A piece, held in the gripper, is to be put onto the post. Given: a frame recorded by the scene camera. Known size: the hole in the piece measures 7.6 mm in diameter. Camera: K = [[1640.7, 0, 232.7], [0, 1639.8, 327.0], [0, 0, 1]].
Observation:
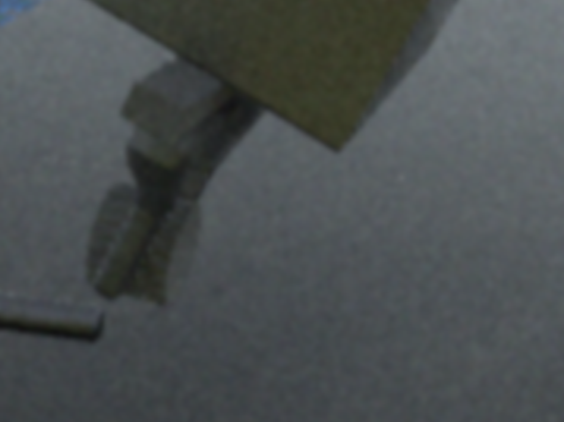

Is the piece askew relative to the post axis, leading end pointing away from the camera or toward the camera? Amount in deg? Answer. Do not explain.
2.5° away

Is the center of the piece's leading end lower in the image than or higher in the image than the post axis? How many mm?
16.7 mm higher

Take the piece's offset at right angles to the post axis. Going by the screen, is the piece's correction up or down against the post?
The correction is down on the screen.

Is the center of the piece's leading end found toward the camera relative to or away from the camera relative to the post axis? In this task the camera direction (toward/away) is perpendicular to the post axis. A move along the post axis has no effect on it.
Toward

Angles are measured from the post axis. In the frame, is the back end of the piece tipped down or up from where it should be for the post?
down

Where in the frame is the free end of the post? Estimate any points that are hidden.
(101, 324)

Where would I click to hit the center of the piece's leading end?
(105, 233)

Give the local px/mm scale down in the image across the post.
5.3

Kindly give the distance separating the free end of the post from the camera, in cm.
31.1 cm

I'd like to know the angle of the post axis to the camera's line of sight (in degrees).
77.7

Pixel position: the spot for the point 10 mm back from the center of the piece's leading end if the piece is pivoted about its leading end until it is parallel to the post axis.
(160, 240)

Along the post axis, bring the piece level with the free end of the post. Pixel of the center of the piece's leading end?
(87, 230)

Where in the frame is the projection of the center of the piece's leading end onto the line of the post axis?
(117, 327)

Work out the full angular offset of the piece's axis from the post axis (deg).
9.2

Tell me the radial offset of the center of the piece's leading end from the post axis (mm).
26.6
